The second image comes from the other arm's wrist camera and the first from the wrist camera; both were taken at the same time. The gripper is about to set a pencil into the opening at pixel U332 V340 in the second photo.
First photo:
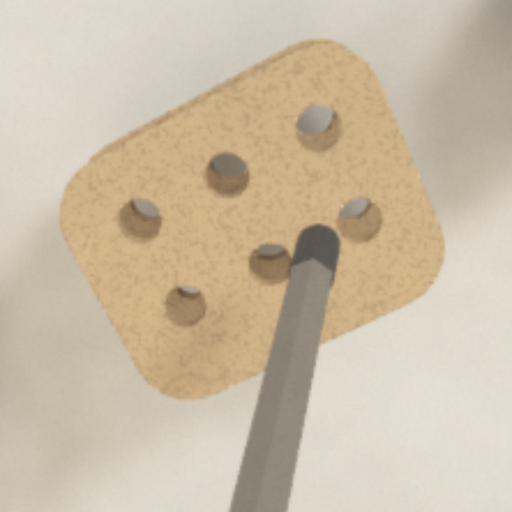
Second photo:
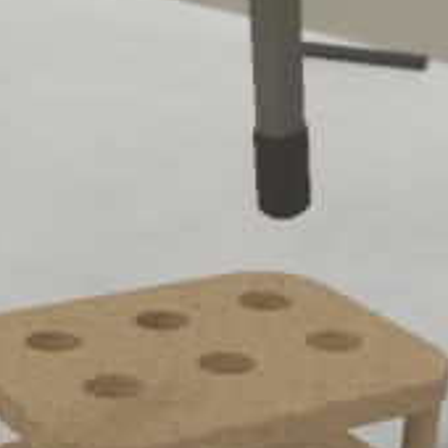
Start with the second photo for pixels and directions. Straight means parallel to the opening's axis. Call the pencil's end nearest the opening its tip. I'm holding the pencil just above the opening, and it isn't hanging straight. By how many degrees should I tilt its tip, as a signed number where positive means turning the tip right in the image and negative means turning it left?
-5°

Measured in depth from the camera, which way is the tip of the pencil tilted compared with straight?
Away from the camera

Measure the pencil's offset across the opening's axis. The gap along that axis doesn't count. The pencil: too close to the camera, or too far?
Too close

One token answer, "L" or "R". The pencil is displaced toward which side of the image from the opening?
L
